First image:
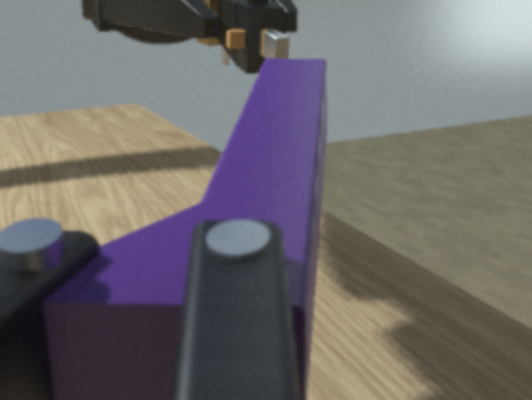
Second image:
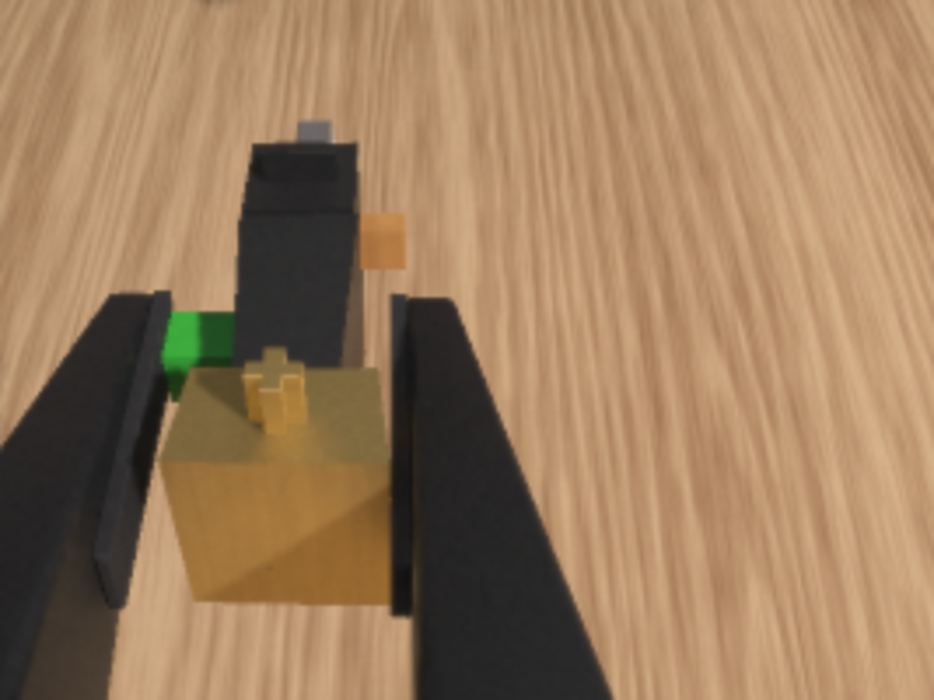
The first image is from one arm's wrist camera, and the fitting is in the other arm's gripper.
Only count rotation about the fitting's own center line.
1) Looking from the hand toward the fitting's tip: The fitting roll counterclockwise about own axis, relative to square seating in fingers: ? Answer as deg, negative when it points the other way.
+1
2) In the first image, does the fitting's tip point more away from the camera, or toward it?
Toward
